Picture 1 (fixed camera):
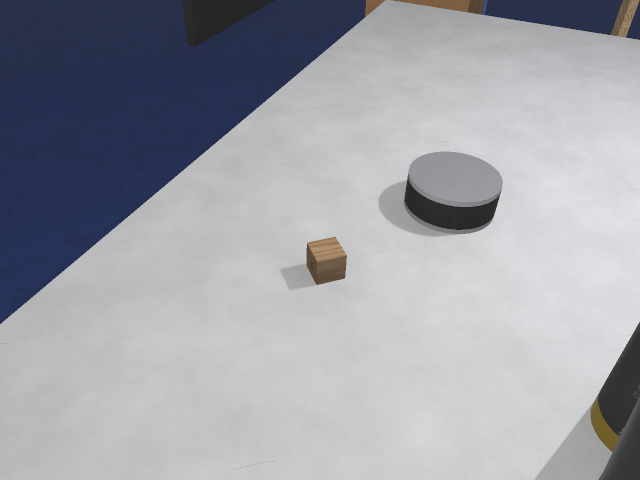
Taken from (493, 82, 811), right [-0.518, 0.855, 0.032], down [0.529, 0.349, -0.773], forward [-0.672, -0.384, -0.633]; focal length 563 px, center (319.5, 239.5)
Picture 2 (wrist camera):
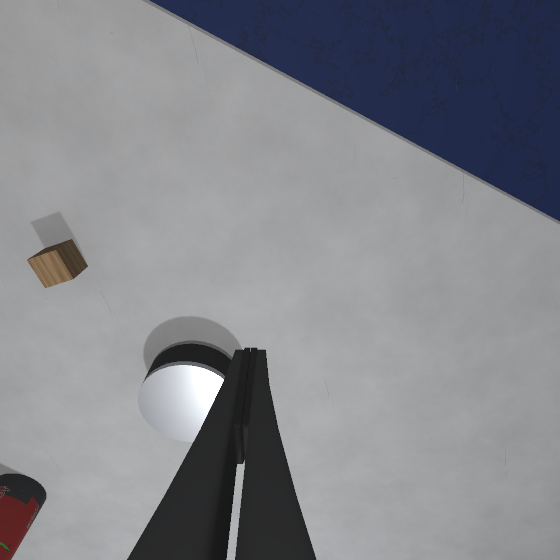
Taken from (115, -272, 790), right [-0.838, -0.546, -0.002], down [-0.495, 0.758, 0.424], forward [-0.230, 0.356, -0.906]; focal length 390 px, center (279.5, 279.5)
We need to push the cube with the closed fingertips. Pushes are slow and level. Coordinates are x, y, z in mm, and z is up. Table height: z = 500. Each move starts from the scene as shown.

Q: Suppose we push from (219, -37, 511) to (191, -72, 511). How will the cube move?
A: It slides, and turns counterclockwise by about 25° (seen from above).

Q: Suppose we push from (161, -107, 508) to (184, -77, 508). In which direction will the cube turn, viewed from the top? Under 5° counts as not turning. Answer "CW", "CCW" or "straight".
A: CW

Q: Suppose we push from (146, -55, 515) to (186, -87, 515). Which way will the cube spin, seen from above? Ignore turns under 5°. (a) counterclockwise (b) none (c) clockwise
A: a
